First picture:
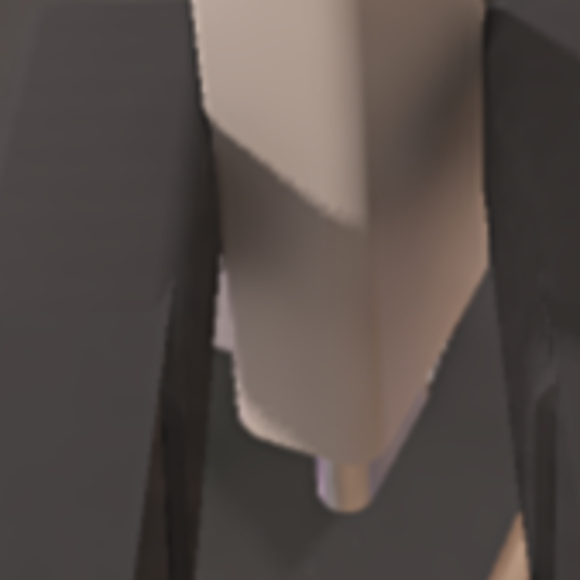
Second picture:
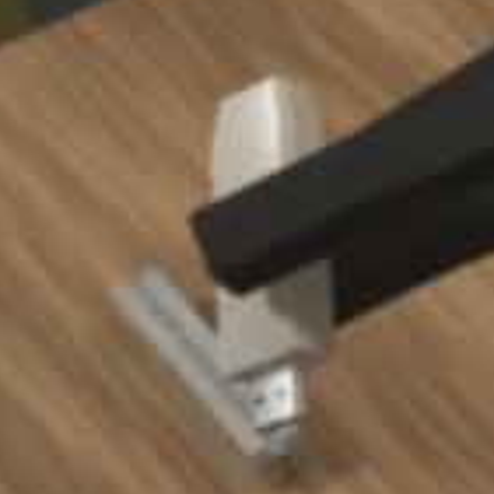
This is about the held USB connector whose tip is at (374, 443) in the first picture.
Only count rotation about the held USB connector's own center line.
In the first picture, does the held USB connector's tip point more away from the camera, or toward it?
Away

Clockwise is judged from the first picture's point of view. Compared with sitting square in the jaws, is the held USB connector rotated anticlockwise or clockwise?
Clockwise
